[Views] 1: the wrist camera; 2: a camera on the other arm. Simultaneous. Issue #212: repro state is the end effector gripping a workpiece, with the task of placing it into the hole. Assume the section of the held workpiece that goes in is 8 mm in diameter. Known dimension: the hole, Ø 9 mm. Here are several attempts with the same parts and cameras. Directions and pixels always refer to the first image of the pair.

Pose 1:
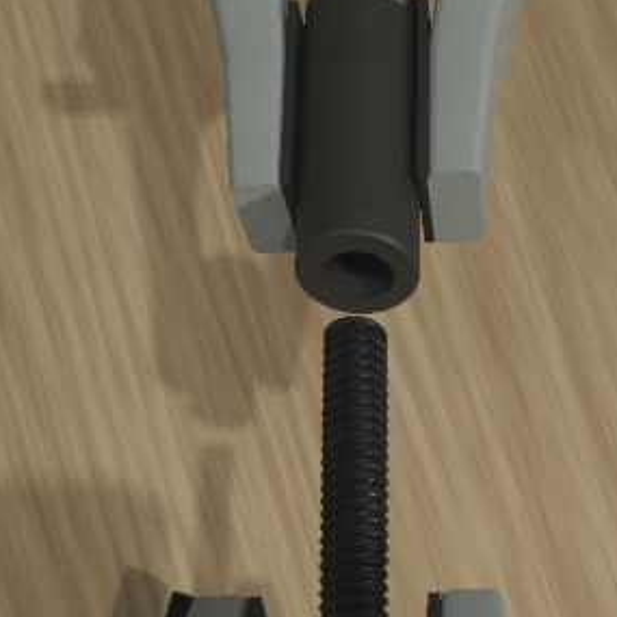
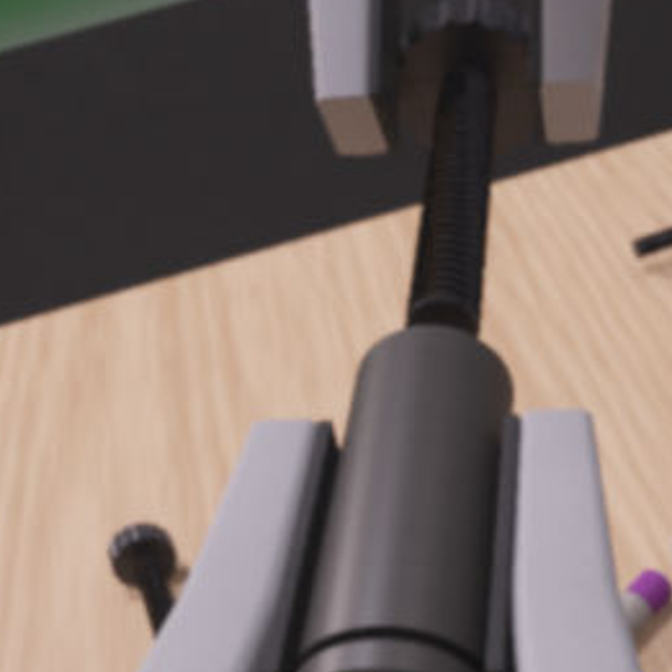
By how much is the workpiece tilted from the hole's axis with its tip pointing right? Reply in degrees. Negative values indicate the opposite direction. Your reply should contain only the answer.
-1

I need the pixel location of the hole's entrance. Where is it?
(357, 276)

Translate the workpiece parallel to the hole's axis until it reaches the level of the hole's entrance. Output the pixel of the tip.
(357, 274)

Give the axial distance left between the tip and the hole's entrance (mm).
8.3 mm

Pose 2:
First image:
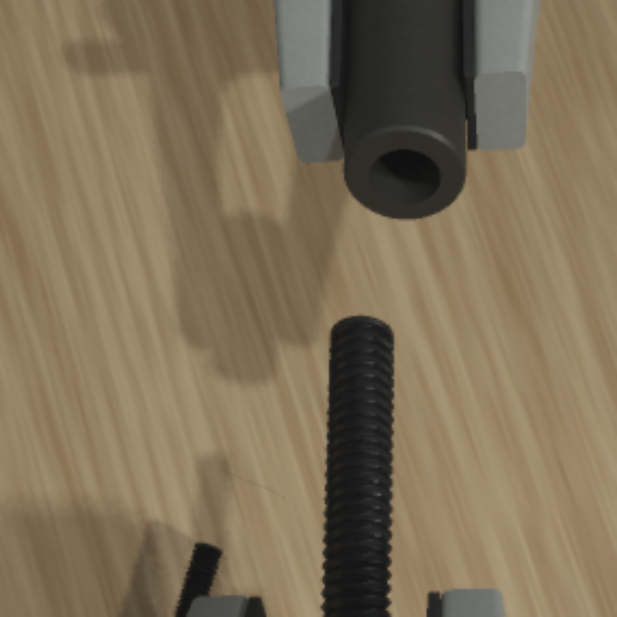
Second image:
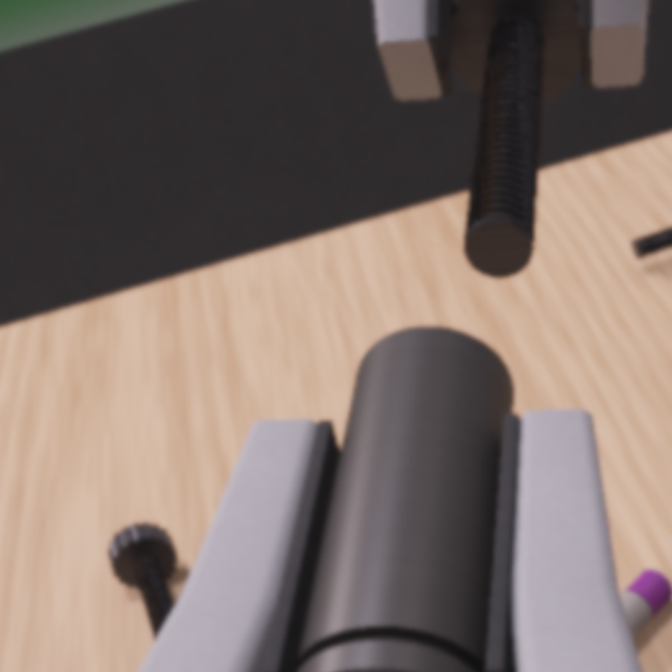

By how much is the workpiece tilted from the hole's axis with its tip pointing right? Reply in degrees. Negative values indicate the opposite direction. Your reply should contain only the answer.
0

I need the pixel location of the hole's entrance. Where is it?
(404, 177)

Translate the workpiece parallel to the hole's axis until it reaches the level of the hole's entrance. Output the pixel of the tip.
(365, 179)

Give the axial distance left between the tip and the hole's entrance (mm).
22.1 mm

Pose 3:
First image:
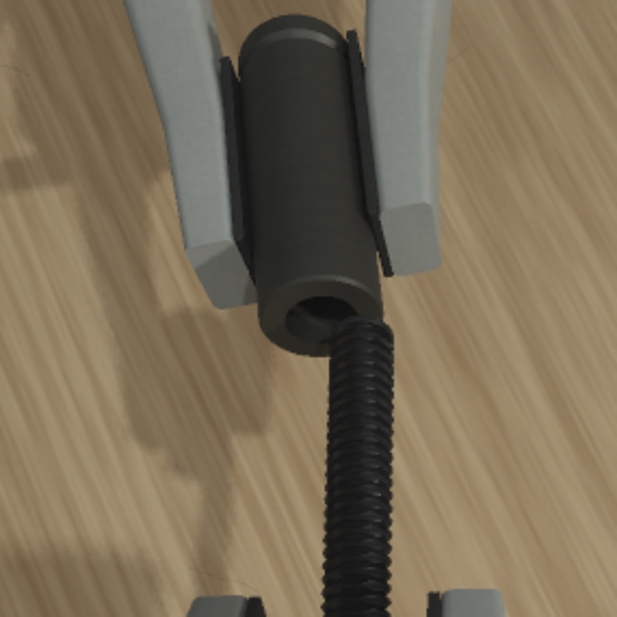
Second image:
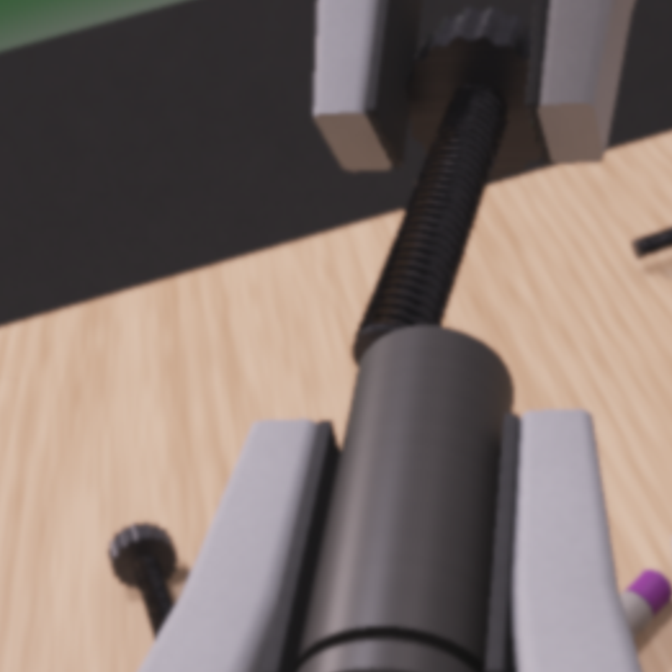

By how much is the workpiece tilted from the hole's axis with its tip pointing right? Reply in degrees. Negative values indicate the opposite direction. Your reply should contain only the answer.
+7

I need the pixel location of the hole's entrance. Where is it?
(321, 320)

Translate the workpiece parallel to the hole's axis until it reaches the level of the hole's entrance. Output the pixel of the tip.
(359, 309)

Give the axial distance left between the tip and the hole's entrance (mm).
3.4 mm
